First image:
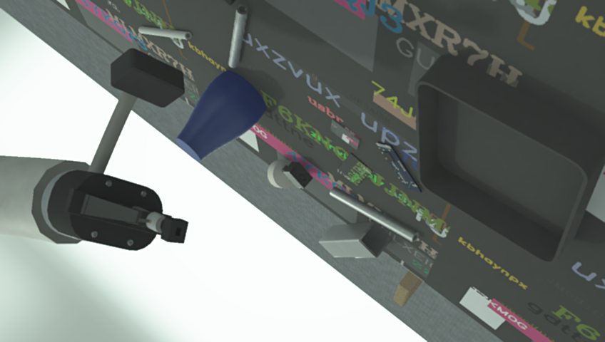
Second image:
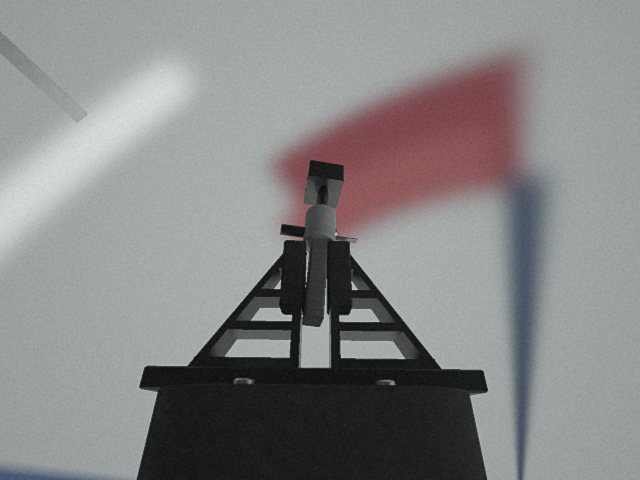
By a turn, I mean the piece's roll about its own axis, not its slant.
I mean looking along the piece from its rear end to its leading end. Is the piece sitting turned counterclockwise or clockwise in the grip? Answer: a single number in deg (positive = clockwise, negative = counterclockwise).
8
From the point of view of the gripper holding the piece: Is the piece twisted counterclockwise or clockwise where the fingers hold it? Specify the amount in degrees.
Clockwise, 8 degrees
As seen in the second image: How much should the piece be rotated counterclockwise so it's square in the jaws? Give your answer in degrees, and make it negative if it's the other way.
8
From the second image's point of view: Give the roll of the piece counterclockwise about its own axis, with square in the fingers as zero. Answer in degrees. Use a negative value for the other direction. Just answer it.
-8
